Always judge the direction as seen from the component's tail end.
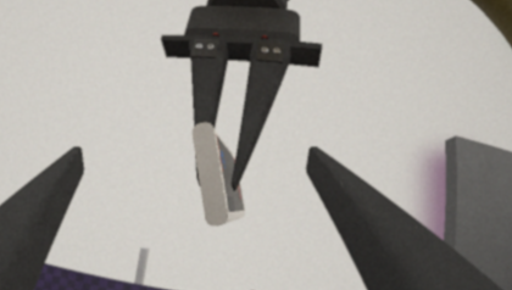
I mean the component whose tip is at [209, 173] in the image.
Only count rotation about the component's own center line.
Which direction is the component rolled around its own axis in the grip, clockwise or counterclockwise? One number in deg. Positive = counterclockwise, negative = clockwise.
-16.6
